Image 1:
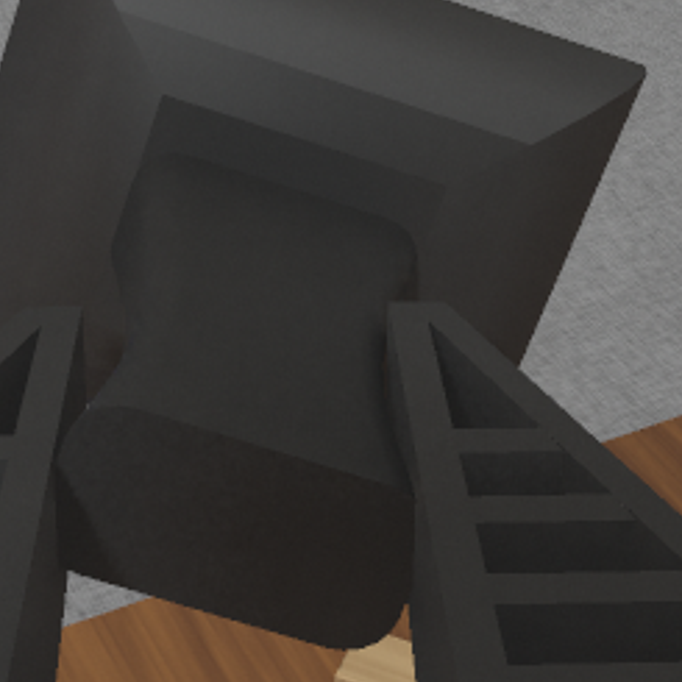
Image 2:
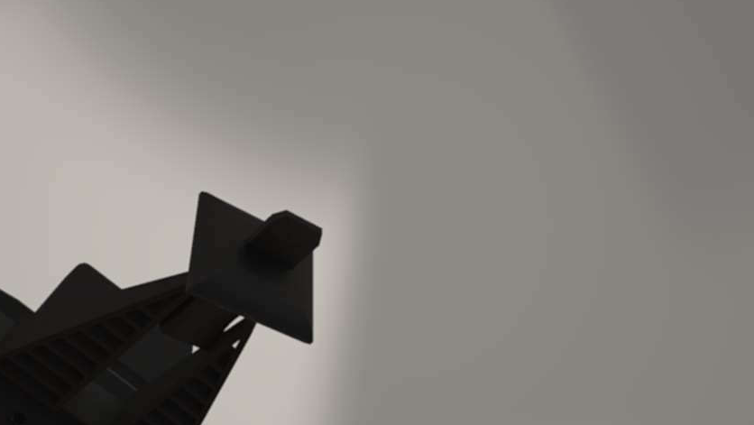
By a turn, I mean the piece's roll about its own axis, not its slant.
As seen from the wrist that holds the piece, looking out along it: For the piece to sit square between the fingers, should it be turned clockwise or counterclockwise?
counterclockwise
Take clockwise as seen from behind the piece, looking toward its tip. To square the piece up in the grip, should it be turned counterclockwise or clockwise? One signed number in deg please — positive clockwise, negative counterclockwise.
-19
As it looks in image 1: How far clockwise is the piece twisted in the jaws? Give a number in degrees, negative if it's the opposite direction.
19
